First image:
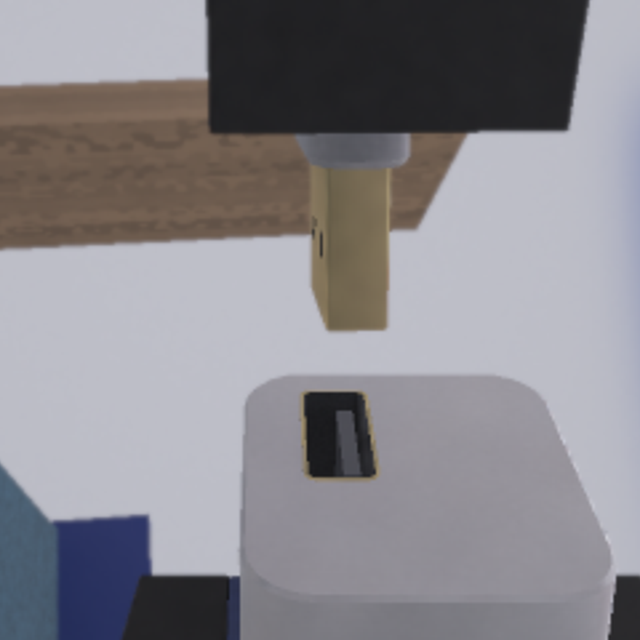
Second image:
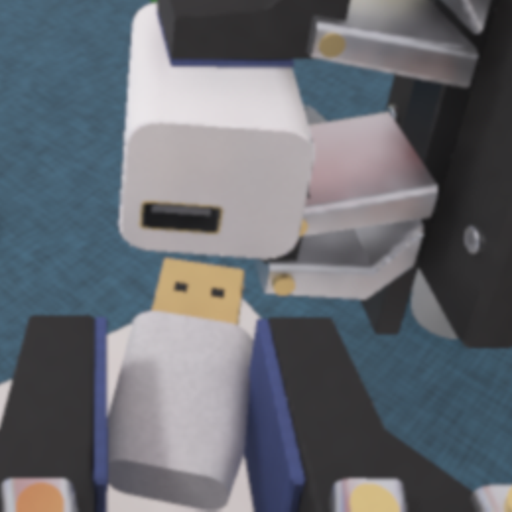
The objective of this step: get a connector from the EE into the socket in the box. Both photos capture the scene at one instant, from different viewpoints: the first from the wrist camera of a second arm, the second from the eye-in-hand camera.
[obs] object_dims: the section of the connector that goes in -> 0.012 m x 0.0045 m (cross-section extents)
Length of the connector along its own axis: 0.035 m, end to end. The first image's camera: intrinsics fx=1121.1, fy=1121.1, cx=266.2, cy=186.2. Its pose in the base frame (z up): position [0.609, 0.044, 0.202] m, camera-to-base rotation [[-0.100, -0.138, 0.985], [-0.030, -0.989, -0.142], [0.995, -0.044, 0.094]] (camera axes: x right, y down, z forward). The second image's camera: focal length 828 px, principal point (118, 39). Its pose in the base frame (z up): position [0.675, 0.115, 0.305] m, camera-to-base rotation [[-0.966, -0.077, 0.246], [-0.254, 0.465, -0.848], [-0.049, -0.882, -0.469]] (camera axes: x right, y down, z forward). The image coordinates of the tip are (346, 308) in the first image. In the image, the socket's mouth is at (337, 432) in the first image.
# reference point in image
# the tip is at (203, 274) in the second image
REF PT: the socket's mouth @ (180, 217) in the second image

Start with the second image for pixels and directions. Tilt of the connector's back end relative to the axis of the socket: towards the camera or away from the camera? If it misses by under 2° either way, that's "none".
none

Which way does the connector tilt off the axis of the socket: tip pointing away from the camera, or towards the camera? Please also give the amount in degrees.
1° away

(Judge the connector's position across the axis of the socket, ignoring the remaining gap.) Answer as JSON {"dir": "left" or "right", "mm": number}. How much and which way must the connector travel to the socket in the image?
{"dir": "left", "mm": 3.1}

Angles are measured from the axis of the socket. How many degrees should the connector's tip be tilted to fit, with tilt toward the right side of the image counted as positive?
-10°

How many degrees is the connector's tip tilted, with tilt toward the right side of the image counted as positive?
10°

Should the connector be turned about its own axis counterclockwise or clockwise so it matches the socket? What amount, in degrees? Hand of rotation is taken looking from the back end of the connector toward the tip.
3° clockwise

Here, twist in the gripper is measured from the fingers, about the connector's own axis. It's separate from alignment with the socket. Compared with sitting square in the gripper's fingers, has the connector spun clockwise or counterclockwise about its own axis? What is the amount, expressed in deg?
2° counterclockwise
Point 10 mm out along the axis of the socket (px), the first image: (340, 324)
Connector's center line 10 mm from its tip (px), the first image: (347, 178)
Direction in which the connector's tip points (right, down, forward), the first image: [0.00, 0.98, 0.18]
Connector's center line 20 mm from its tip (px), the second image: (184, 381)
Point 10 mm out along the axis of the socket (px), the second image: (182, 260)
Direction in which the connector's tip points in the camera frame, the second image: [0.21, -0.45, 0.87]
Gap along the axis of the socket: 12.9 mm
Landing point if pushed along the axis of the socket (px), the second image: (199, 217)
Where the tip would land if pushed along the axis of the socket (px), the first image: (342, 453)
